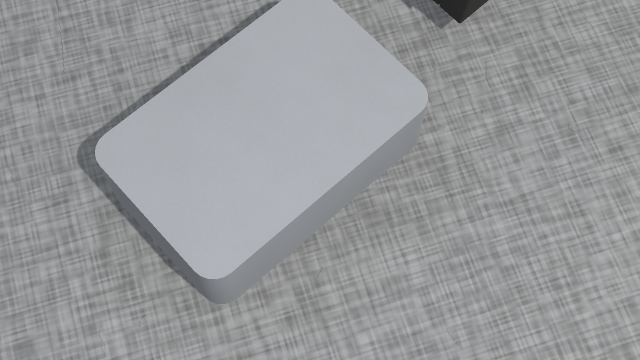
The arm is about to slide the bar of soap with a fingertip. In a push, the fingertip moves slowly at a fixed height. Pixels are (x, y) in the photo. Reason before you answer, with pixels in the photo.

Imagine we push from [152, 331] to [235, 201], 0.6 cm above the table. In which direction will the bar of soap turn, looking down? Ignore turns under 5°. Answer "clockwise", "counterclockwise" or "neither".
Center of mass: [266, 141]
The line of the push goes through the center of mass.
That leaves almost no lever to turn it.
Answer: neither
